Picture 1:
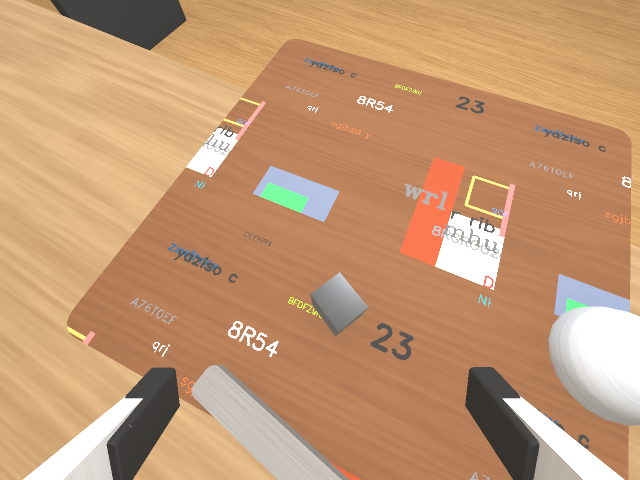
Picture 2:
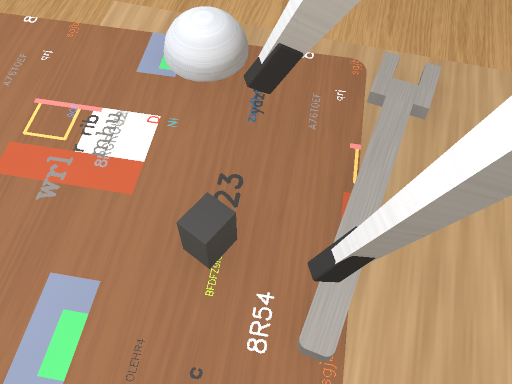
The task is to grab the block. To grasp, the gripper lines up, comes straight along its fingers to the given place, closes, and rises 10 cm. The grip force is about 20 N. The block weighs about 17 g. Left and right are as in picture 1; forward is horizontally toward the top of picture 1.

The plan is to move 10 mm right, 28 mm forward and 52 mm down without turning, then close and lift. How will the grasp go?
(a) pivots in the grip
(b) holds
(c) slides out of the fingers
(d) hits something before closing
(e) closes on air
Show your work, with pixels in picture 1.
Open fingertips: [248, 324] and [429, 324]
Their height above the table: 29 mm
Way in: clear.
The fingers overlap it by 6 mm from their tips.
They meet a corner or a slope.
That's too steep for friction to hold.
Answer: c

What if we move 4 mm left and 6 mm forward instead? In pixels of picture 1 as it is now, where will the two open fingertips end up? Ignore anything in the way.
[170, 368] and [451, 367]

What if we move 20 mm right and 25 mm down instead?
[251, 382] and [485, 382]
